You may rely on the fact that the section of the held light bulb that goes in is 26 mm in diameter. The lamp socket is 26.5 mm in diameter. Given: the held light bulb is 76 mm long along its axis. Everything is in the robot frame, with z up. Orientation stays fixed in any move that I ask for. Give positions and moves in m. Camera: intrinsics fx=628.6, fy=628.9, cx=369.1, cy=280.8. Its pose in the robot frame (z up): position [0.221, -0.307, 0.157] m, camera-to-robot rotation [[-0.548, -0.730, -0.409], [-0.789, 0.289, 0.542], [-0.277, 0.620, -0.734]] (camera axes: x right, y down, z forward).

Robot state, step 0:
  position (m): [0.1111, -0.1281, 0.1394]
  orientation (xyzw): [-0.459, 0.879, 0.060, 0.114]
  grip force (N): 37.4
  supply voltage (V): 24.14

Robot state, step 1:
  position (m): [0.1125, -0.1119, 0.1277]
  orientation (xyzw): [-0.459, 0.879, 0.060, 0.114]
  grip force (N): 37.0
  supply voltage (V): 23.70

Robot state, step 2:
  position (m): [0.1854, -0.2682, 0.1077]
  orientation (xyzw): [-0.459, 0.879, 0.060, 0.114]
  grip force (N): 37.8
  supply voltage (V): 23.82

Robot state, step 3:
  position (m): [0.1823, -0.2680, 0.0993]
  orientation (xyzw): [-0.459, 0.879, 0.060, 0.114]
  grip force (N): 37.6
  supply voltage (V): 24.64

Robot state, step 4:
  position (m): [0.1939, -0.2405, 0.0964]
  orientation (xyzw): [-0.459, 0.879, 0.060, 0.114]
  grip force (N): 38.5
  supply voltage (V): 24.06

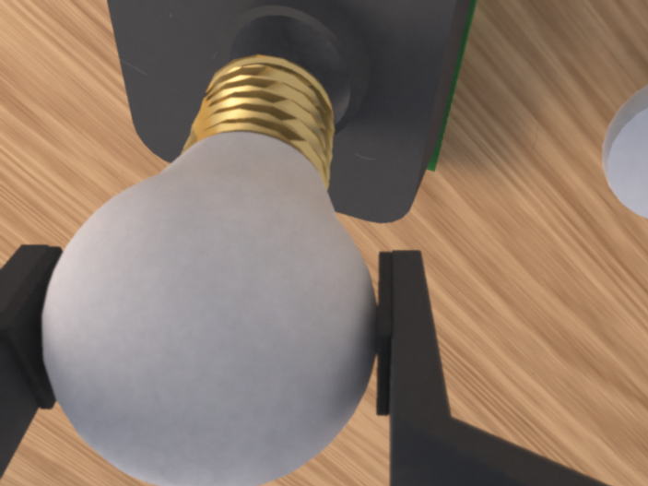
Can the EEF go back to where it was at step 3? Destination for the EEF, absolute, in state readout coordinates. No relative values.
[0.1823, -0.2680, 0.0993]

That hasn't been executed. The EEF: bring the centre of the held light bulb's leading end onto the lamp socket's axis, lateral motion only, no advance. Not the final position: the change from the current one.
[0.0015, -0.0012, 0.0002]

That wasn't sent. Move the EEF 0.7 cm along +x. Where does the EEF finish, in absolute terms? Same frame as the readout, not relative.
[0.2009, -0.2405, 0.0964]

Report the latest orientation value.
[-0.459, 0.879, 0.060, 0.114]
